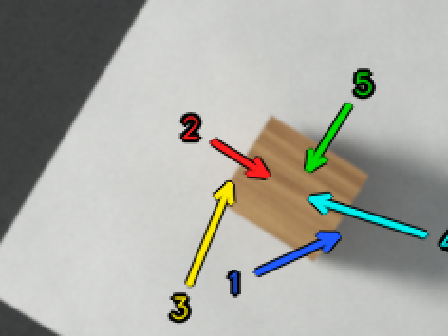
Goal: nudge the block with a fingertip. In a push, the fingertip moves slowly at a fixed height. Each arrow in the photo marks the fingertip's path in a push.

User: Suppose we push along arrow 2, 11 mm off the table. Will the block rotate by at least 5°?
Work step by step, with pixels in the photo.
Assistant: The push goes from (214, 142) to (265, 174).
In the photo, it goes mostly right.
The center of mass is at (293, 190).
The push's line passes through the center of mass.
Pushing right, through the center of mass, slides it with almost no turn.
Answer: No
